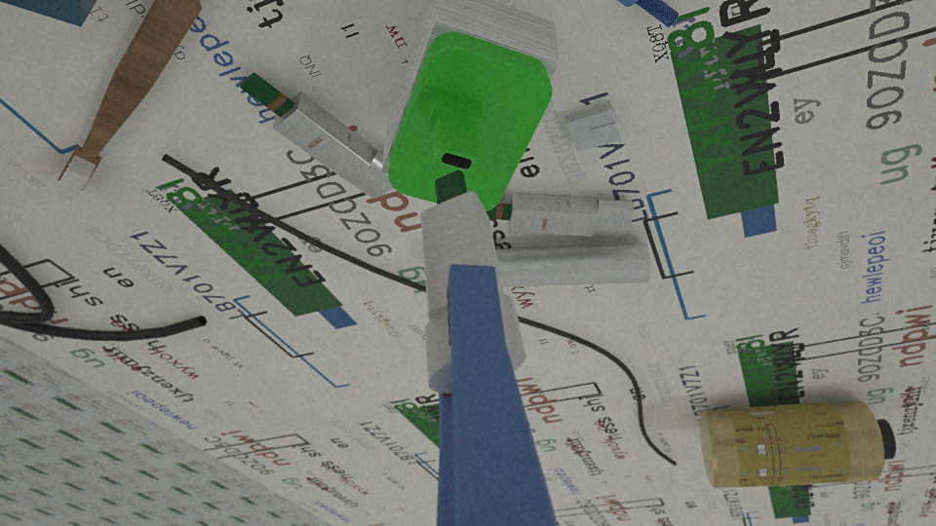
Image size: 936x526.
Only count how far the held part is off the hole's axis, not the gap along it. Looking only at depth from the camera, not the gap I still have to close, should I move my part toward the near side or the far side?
Toward the far side.
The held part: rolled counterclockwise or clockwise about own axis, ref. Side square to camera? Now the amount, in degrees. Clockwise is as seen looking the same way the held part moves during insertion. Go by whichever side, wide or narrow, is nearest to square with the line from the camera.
counterclockwise, 18°
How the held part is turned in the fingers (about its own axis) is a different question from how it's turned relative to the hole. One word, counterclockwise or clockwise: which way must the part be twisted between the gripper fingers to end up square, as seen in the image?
clockwise
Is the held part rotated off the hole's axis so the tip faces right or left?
left
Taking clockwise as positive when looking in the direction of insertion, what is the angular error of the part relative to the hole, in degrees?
-44°
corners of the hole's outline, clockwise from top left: (444, 151), (473, 160), (468, 170), (440, 162)
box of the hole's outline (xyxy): [440, 151, 473, 170]
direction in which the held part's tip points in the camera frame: [-0.10, -0.63, 0.77]
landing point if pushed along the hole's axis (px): (448, 158)
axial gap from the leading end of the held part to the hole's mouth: 11.0 mm
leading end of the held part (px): (449, 178)
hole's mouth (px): (456, 161)
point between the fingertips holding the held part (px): (465, 313)
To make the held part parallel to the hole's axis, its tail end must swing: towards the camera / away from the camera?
away
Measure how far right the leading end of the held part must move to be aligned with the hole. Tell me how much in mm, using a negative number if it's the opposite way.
2.5
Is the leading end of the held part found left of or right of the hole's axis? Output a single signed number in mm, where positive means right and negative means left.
-2.5
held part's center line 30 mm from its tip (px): (458, 239)
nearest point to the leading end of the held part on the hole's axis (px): (458, 181)
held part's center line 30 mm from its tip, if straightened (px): (453, 244)
